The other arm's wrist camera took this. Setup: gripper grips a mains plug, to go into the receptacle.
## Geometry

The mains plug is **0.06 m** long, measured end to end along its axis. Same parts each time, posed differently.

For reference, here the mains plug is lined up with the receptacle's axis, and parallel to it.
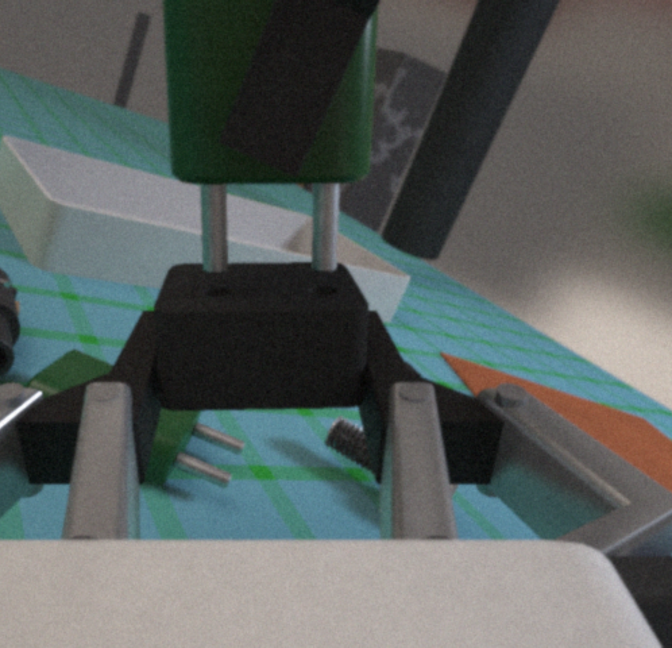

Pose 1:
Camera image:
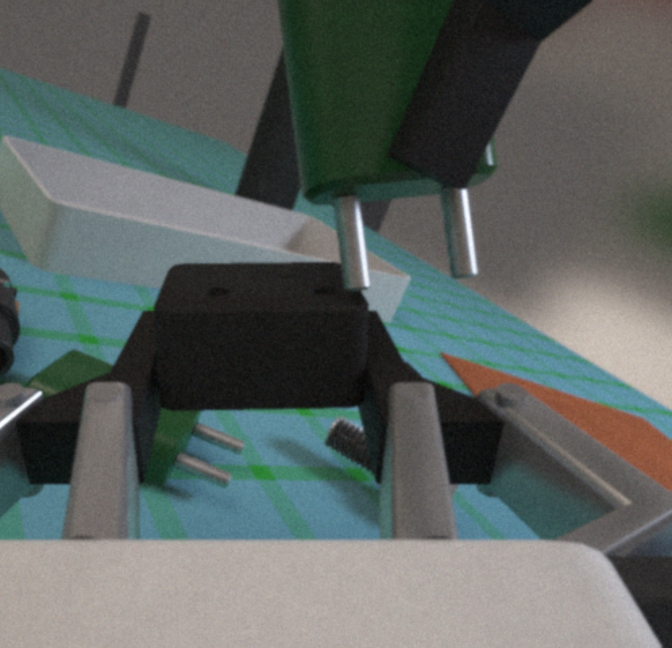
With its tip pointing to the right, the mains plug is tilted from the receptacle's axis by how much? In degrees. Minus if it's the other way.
+10
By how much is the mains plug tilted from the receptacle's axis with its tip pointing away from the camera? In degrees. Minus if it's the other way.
-20
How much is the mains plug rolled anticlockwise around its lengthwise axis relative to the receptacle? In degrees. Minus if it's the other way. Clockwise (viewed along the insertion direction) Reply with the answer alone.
+8
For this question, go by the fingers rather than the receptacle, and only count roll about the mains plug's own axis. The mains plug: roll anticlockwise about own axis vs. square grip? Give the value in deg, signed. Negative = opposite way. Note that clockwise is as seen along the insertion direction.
-12
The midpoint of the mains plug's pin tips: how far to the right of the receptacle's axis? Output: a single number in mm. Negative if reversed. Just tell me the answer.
+24.3
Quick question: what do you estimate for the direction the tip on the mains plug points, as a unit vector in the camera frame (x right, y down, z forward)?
[0.13, 0.99, -0.01]
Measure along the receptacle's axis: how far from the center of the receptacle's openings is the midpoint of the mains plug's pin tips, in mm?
2.7 mm

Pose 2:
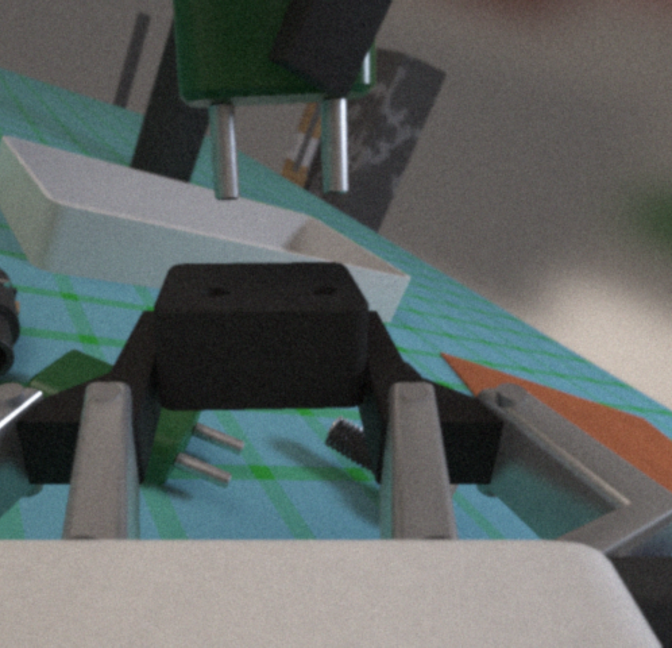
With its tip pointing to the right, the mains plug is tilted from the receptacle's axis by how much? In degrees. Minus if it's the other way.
+3
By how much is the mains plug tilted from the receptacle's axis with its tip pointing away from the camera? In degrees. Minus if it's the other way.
-6
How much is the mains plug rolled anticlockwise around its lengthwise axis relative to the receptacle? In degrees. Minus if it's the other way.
+4
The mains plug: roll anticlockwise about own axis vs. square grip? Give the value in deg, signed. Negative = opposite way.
-24
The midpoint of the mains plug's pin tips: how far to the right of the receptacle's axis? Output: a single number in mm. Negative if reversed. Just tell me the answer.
+2.0
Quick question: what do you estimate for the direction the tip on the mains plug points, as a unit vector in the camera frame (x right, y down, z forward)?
[0.05, 0.97, 0.23]
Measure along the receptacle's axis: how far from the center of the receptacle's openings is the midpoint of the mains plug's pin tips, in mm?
16.1 mm

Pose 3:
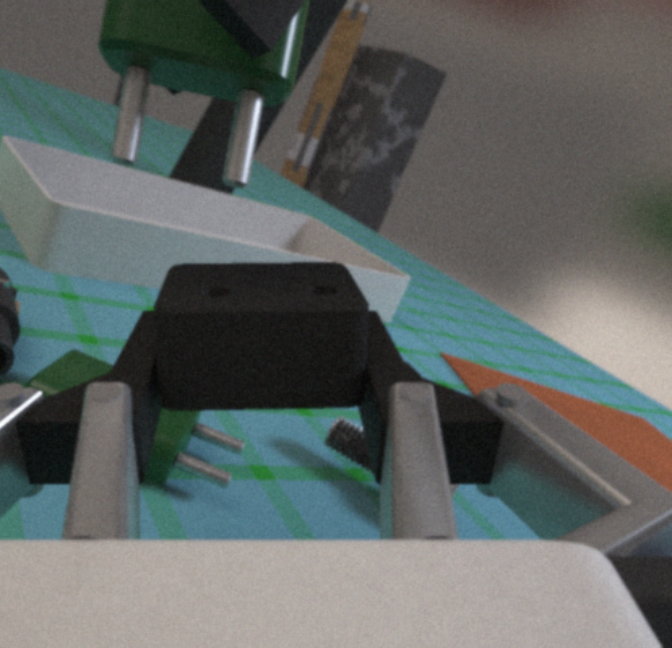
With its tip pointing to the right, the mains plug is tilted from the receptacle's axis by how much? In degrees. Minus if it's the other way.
-12
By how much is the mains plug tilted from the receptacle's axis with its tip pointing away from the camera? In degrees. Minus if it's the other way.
-18
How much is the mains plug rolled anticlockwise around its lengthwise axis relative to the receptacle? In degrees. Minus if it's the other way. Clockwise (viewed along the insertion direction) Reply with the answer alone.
+1
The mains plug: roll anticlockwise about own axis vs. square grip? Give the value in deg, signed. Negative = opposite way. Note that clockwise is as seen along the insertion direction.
-28
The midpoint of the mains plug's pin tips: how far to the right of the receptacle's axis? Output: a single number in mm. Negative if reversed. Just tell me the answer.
-15.2
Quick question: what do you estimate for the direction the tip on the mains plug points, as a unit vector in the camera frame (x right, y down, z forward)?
[-0.18, 0.98, 0.02]
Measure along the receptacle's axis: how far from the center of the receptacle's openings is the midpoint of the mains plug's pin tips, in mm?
20.3 mm

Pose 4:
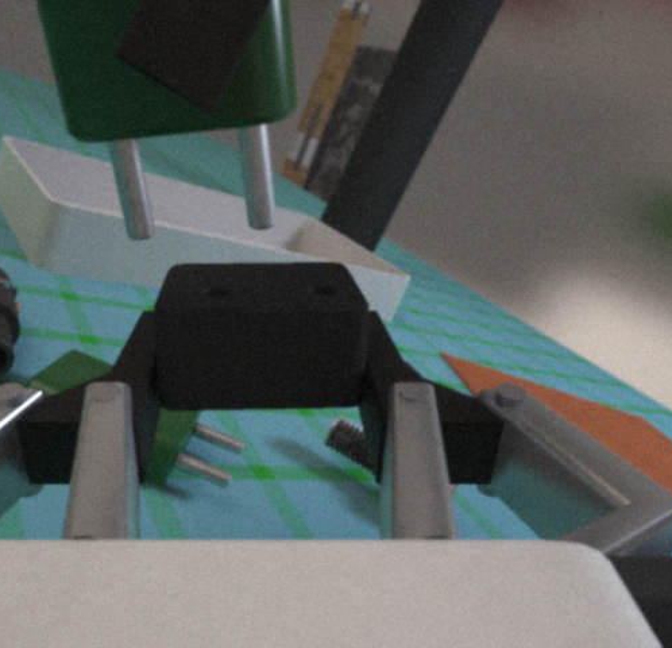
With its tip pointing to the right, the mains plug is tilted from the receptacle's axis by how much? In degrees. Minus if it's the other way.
+6
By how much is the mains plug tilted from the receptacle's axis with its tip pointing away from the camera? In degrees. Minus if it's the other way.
+6
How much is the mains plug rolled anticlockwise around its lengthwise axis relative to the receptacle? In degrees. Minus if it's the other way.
-6
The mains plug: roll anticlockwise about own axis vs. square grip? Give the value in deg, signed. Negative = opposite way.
-14
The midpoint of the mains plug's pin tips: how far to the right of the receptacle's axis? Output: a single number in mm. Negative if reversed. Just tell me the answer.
-11.1
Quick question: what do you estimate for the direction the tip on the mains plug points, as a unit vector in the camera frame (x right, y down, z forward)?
[0.11, 0.89, 0.45]
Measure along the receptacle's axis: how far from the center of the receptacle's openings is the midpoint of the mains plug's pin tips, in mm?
13.0 mm

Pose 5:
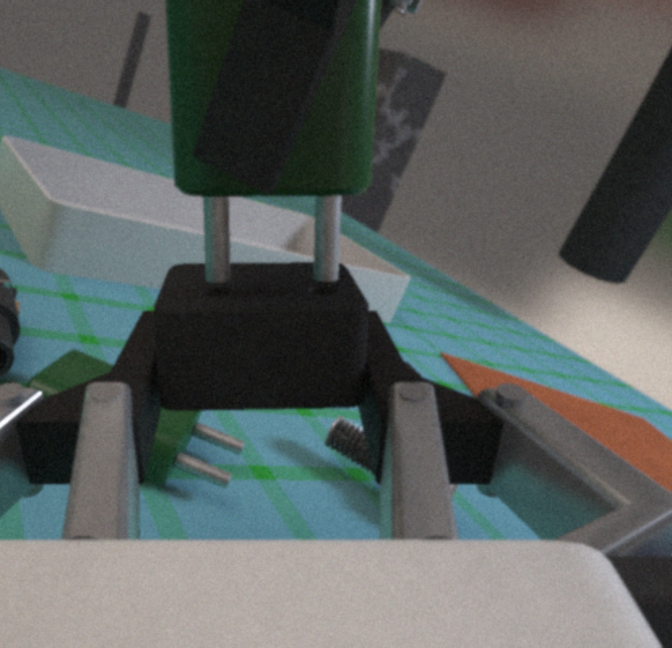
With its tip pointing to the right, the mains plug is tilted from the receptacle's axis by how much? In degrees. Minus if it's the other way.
0
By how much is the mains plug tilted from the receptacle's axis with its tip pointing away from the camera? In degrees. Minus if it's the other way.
0
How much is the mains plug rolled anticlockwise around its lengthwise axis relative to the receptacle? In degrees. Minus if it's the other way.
0
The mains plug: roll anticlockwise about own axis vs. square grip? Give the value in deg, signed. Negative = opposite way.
+18
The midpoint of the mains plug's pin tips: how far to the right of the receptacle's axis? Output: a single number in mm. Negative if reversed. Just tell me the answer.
+0.4
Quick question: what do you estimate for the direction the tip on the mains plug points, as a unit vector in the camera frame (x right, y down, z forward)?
[0.00, 0.94, 0.34]
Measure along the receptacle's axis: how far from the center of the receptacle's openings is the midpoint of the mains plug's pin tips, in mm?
1.7 mm

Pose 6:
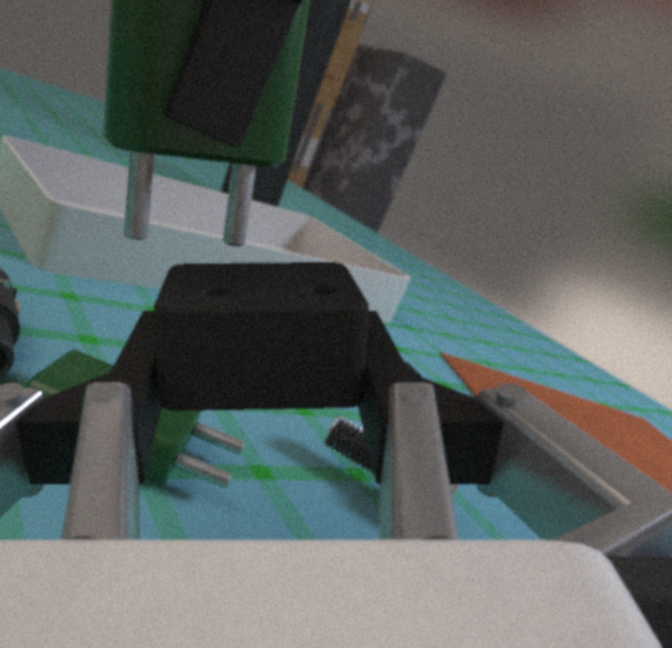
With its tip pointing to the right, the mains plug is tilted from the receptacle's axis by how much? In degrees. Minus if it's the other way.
-9
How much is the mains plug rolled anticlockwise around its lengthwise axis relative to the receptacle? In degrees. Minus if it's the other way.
+18
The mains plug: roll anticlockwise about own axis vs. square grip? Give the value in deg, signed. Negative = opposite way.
0
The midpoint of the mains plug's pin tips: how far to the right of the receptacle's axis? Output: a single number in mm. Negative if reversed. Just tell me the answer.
-15.1
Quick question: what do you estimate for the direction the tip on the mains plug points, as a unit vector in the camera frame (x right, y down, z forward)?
[-0.15, 0.93, 0.34]
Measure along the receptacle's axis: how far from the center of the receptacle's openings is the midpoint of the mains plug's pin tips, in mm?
6.8 mm

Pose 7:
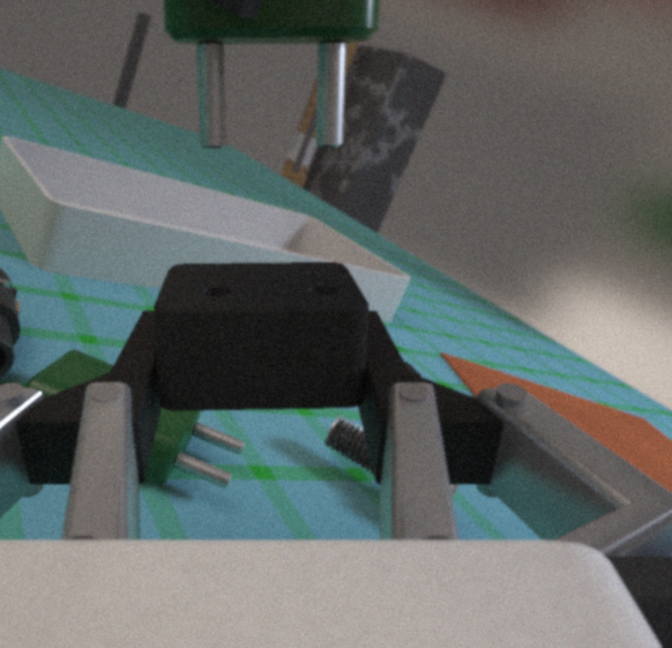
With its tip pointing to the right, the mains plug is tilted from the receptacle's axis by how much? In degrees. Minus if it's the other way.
0
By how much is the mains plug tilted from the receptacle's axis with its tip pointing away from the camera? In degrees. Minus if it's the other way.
0
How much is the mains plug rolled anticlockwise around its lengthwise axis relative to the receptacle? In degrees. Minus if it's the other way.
0
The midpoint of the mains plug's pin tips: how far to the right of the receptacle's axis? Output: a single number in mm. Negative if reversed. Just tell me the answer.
+0.2
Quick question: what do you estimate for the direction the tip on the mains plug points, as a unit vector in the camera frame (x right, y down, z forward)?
[0.01, 0.94, 0.35]
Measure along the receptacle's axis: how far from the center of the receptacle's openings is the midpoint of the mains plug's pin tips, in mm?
24.7 mm
